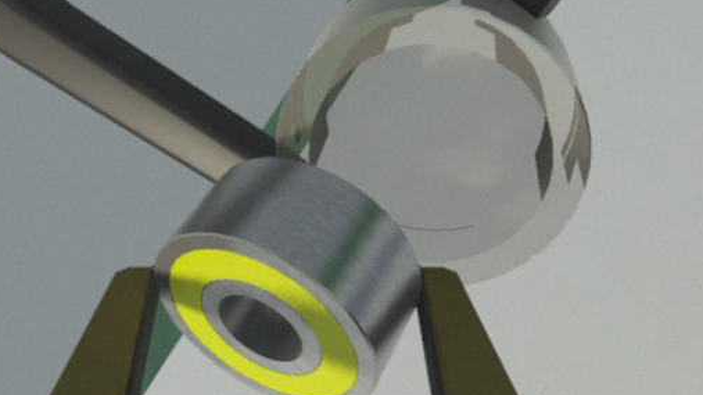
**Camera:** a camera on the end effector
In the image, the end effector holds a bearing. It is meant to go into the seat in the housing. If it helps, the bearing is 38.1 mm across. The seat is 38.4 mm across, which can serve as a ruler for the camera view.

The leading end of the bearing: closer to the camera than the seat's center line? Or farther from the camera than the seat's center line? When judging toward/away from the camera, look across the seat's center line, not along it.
farther

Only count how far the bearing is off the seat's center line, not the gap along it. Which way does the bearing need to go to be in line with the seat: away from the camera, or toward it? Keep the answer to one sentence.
It needs to go toward the camera.

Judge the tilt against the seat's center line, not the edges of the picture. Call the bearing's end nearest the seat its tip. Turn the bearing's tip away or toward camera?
away

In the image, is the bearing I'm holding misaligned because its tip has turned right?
Yes

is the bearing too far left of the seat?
yes
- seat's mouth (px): (427, 161)
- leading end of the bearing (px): (312, 250)
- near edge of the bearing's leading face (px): (317, 166)
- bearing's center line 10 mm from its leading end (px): (283, 294)
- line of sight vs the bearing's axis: 54.1 degrees
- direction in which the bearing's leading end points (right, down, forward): [0.45, -0.64, 0.62]
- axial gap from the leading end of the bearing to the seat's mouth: 7 mm
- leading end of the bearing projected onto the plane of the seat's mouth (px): (319, 228)
